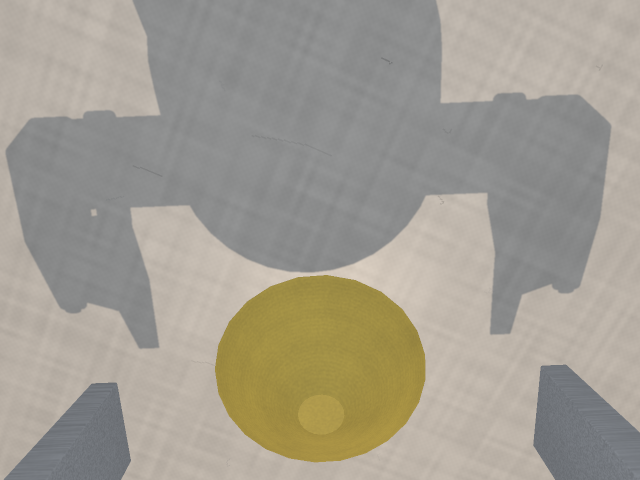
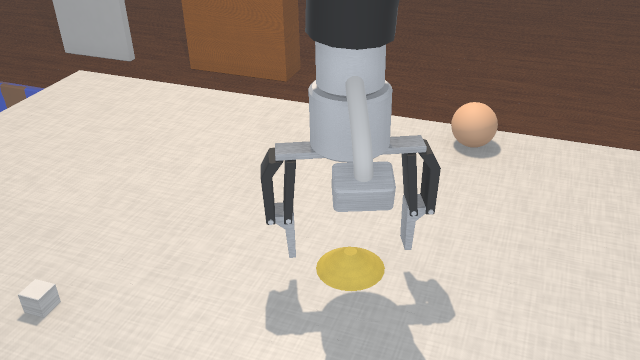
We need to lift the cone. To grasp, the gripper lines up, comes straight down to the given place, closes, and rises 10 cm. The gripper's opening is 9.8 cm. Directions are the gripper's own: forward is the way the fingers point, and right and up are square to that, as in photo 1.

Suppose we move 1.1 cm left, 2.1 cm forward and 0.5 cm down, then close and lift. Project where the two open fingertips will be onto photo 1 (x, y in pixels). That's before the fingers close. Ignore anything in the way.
(118, 394) and (464, 380)

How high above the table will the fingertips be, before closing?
1.3 cm

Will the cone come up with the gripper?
No.
